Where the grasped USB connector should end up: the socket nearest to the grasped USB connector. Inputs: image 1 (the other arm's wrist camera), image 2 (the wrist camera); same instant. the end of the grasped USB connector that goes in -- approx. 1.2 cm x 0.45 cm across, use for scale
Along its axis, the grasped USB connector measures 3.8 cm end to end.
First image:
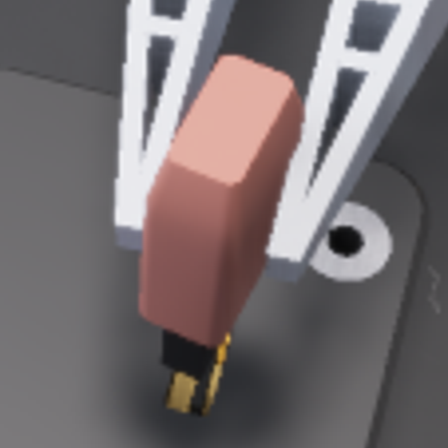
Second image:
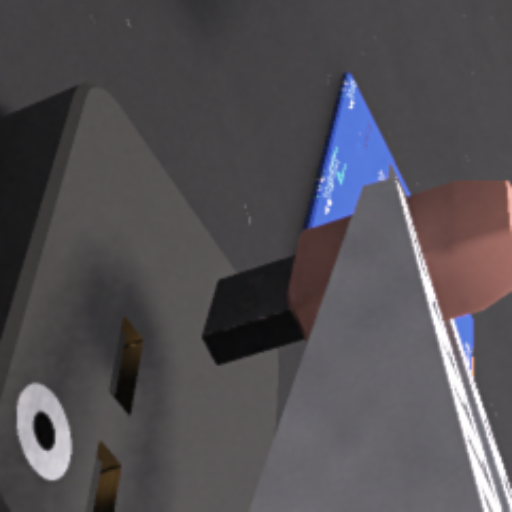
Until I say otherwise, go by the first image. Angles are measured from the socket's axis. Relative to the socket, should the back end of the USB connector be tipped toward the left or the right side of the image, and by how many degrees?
Toward the right side, 2 degrees
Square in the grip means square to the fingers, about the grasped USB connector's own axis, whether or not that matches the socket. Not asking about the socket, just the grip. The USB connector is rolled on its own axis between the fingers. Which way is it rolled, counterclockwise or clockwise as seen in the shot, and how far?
Clockwise, 11°
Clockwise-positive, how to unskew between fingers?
-11°
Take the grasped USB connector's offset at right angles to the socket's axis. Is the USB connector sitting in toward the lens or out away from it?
in
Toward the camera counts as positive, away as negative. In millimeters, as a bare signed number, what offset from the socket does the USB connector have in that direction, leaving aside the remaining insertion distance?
1.9
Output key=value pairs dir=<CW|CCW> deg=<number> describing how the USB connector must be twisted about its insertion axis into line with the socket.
dir=CCW deg=11
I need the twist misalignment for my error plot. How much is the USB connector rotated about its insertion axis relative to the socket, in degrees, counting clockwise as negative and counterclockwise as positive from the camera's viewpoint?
-11°
